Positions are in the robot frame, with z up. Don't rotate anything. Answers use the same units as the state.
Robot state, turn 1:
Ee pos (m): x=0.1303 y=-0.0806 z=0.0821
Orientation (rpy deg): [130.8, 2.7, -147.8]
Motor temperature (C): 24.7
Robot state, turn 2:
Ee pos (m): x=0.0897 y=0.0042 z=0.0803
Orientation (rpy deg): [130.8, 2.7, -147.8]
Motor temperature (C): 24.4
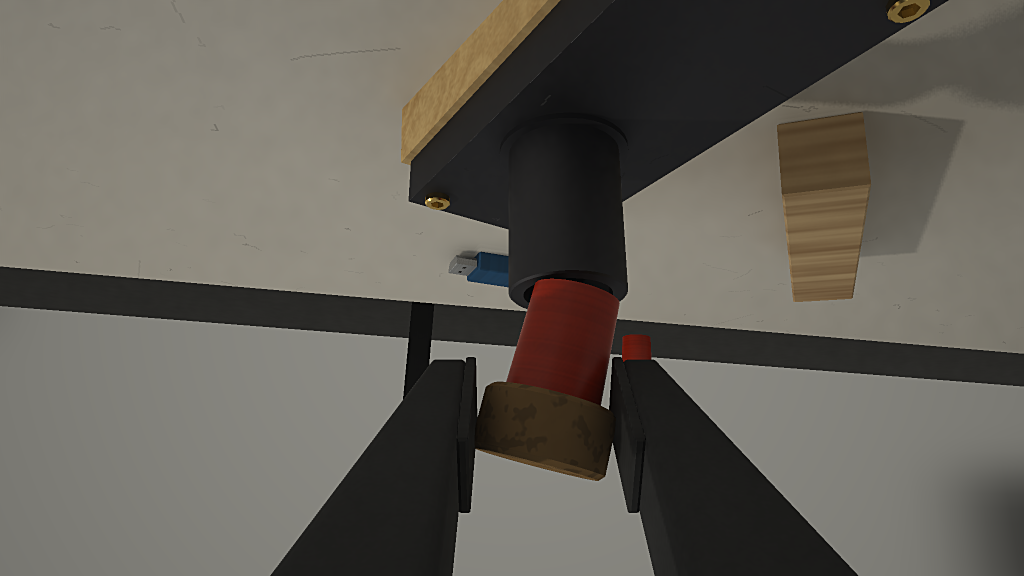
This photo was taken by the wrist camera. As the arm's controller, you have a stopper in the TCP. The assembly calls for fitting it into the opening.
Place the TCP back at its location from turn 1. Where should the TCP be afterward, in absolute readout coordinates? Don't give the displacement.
x=0.1303 y=-0.0806 z=0.0821
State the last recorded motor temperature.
24.4 C
